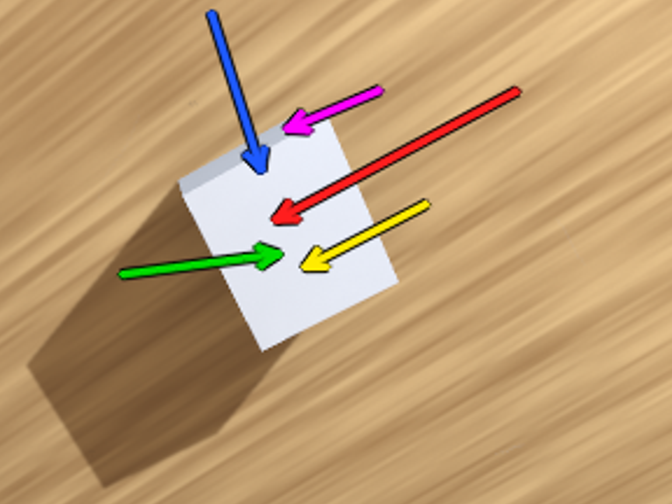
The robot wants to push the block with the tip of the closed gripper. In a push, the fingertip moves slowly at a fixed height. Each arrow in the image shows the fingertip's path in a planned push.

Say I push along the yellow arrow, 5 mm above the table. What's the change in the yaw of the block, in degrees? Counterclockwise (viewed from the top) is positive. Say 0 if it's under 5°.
-47
